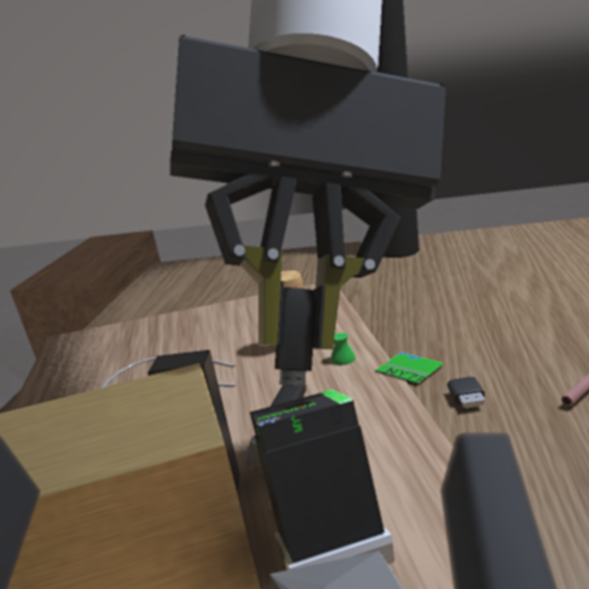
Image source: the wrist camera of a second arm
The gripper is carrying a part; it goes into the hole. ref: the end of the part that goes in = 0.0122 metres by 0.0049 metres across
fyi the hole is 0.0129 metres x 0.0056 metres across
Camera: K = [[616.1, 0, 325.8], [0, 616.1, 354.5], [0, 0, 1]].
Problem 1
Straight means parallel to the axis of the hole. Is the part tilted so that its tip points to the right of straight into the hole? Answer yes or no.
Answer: no

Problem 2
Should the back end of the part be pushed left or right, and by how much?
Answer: Left, 17.1°

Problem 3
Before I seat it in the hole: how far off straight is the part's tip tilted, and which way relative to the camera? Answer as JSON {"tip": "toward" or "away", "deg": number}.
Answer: {"tip": "toward", "deg": 6.7}
